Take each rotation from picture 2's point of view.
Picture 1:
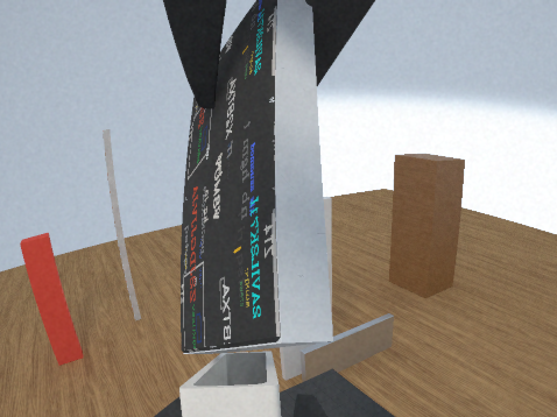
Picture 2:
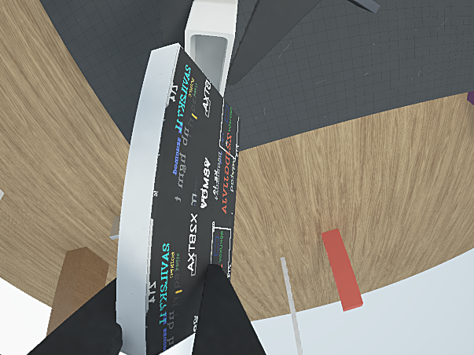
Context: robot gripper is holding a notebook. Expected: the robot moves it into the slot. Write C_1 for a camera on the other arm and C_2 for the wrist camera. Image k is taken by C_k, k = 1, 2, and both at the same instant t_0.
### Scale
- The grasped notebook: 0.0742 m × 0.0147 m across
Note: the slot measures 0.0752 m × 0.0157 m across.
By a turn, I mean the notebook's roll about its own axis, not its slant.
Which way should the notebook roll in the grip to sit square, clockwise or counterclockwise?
Clockwise
